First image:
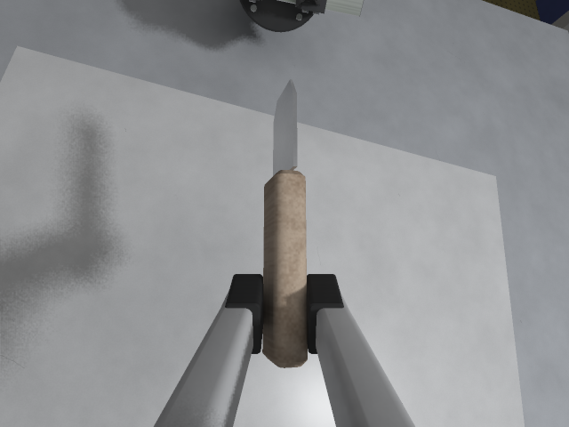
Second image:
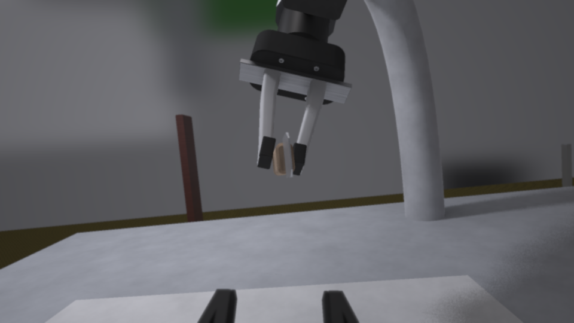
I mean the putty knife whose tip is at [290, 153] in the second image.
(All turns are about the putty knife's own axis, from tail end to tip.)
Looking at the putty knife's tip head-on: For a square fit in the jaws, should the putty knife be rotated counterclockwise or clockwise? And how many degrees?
clockwise, 17.3 degrees
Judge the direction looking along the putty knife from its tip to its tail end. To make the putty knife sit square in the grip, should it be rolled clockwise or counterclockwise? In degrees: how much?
clockwise, 17.3 degrees
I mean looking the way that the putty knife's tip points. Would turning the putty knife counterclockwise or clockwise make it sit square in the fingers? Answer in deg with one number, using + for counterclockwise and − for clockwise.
17.3
